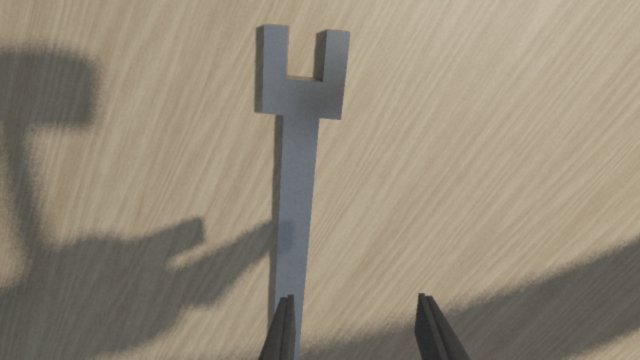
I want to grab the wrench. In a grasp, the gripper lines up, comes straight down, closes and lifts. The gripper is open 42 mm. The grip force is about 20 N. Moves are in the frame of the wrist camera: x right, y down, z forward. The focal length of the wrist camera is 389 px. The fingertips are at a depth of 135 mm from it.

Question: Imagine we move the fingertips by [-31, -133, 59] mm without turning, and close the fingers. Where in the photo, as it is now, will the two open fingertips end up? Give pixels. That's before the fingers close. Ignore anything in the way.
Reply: [241, 7] and [325, 6]

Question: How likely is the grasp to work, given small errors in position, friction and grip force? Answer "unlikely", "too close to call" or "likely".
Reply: unlikely

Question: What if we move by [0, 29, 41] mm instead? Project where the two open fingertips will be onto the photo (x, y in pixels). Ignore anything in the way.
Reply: [300, 347] and [393, 346]

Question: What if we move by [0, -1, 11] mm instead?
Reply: [296, 301] and [408, 299]

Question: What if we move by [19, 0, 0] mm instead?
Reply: [348, 313] and [469, 312]

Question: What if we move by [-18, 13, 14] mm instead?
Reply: [250, 336] and [359, 334]

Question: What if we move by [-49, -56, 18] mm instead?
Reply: [173, 155] and [280, 153]

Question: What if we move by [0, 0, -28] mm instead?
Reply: [288, 348] and [441, 347]
